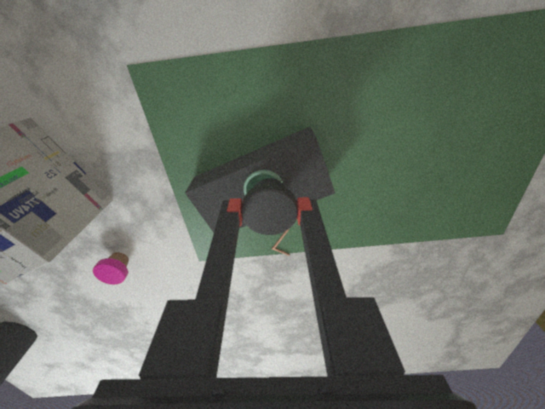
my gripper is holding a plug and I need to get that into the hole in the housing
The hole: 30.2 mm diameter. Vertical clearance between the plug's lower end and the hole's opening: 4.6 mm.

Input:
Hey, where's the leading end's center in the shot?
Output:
x=269, y=193
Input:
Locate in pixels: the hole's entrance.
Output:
x=263, y=190
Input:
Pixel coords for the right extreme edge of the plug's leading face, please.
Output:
x=286, y=193
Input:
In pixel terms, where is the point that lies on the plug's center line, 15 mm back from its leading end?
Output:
x=269, y=203
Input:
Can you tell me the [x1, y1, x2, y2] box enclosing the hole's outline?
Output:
[245, 173, 281, 205]
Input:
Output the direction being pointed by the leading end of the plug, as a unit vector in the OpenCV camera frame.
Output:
[0.00, -0.57, 0.82]
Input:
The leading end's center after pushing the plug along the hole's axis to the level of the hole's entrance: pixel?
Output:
x=269, y=190
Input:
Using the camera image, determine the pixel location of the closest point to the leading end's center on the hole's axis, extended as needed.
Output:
x=263, y=192
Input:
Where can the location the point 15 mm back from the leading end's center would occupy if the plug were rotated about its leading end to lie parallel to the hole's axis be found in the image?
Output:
x=269, y=202
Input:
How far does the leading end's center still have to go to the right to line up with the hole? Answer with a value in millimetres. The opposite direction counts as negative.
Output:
-4.8
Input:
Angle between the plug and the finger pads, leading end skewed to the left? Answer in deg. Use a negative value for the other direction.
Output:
-1
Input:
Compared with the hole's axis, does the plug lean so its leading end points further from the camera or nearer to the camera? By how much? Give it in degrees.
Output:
Nearer, 3°
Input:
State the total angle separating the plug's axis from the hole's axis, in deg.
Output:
3°
